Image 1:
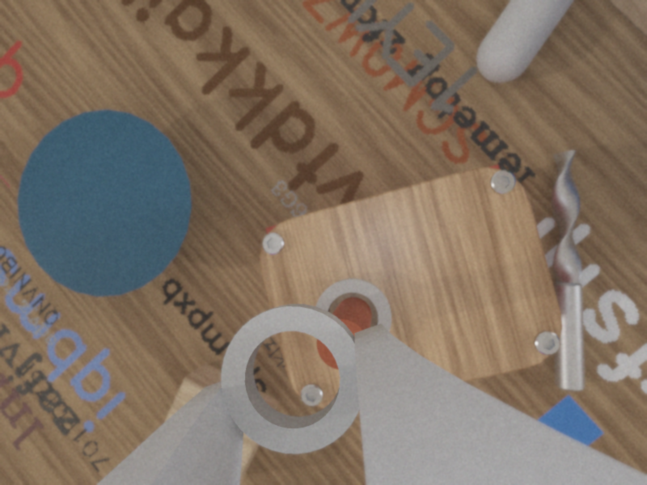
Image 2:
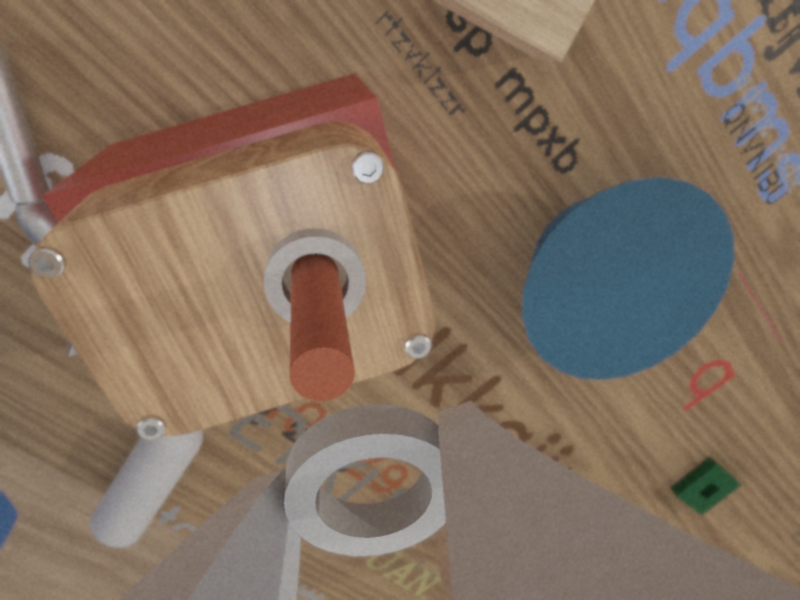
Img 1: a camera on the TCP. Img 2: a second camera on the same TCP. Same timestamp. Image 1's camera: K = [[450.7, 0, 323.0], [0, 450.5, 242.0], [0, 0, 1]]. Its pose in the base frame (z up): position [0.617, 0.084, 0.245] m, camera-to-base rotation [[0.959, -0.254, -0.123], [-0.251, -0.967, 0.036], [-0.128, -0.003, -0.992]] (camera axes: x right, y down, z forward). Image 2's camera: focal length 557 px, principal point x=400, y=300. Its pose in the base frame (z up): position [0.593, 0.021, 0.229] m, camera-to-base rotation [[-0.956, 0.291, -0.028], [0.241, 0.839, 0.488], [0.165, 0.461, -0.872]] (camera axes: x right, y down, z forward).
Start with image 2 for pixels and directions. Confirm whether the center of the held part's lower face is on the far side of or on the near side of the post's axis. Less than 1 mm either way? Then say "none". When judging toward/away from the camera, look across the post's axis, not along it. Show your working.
Image 2: leading end at x=370, y=466, post at x=322, y=375
Image 1: leading end at x=297, y=371, post at x=341, y=344
Let g be the gap along the axis, d the offset away from image 2's camera, and s the offset to the right in image 2
s ≈ 4.8 mm
In image 2 it looks 11.2 mm out along the axis: 0.58 g + 0.82 d - 0.04 s = 11.2
In image 1 it looks 6.0 mm out along the axis: 0.23 g - 0.88 d + 0.41 s = 6.0
Solving: g = 19.1 mm, d = 0.4 mm
Final answer: none
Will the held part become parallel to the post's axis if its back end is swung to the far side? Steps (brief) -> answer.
If it were straight, the held part would be seen about 45° from end-on
It's seen about 47° from end-on
Its back end leans 47 - 45 = 2° to the far side, so its leading end points to the near side
Final answer: No
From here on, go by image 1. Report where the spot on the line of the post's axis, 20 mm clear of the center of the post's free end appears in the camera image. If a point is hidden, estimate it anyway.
x=329, y=375
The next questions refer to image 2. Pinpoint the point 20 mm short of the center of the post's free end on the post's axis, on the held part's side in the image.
x=330, y=475
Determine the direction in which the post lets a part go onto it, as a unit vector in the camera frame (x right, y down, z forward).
[-0.17, -0.46, 0.87]
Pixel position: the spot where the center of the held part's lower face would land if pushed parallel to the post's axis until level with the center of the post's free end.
x=355, y=373
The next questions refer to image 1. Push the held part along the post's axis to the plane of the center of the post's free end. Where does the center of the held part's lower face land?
x=316, y=342
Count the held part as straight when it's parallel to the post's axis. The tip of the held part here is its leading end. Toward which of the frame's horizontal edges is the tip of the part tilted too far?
Toward the bottom edge
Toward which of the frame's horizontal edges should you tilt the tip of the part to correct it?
Toward the top edge
